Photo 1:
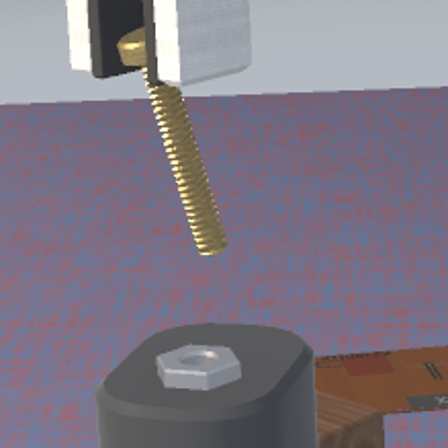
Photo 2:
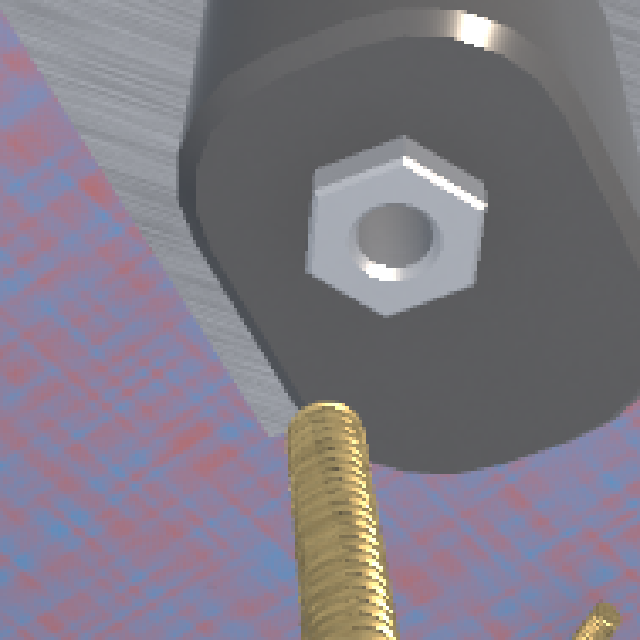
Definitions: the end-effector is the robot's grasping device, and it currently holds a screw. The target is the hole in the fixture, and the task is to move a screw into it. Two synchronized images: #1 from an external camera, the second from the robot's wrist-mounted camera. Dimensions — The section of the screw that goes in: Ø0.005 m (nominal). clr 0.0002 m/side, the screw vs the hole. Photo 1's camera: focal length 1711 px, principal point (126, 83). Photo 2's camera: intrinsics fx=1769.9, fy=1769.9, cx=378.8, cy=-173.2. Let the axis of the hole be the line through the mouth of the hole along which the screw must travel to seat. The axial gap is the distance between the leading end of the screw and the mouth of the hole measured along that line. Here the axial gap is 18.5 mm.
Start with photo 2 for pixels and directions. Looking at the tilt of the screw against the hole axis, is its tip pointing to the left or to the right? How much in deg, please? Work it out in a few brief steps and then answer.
Tip at (324, 435)
10 mm back along its center line: (336, 529)
If it were straight, that would be at (320, 563)
The difference has a component of 16.7 px to the right
At about 17.84 px/mm, that's 16.7 / 17.84 = 0.9 mm
Its tail end leans asin(0.9 / 10) = 5° that way, so its tip points to the left
Answer: 5° left

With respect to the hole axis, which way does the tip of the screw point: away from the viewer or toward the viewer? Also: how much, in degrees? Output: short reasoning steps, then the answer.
If it were straight, the screw would be seen about 43° from end-on
It's seen about 30° from end-on
Its tail end leans 43 - 30 = 13° toward the viewer, so its tip points away from the viewer
Answer: 13° away

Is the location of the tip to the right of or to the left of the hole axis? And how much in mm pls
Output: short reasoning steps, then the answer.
Tip at (324, 435), hole at (395, 242)
Gap along the axis ≈ 18.5 mm
Pushed straight in, it lands at (332, 246)
Its miss has a component of 62.7 px to the left
Scale that way ≈ 14.11 px/mm
Offset = 62.7 / 14.11 = 4.4 mm
Answer: 4.4 mm left
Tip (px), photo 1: (213, 249)
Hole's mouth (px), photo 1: (197, 357)
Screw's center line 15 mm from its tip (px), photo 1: (186, 161)
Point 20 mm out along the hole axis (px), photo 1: (190, 236)
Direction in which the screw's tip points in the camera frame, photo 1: [0.29, 0.92, 0.27]
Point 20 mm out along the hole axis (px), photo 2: (397, 448)
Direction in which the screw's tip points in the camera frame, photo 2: [-0.10, -0.19, 0.98]
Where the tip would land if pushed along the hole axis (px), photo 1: (220, 363)
